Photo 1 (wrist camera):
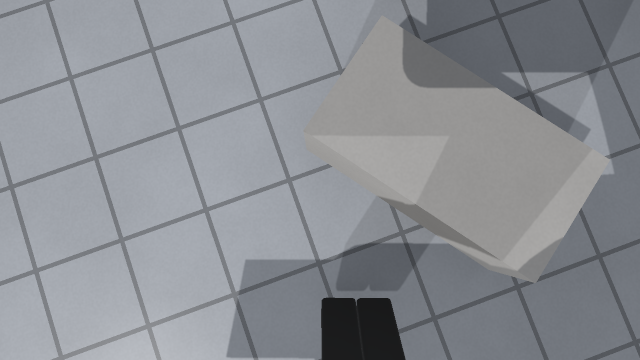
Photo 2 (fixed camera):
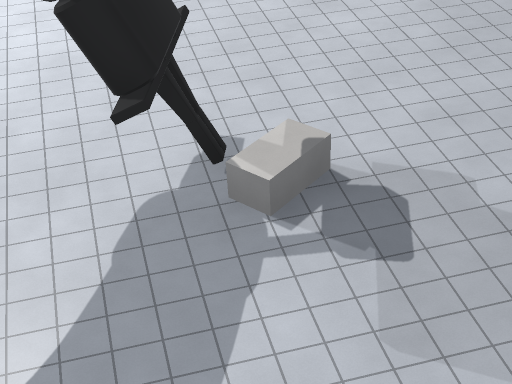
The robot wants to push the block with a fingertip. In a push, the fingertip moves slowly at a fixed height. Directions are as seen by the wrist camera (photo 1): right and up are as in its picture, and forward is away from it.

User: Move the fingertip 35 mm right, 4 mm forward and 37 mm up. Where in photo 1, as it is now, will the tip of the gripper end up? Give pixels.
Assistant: (482, 172)

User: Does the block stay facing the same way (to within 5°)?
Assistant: No.
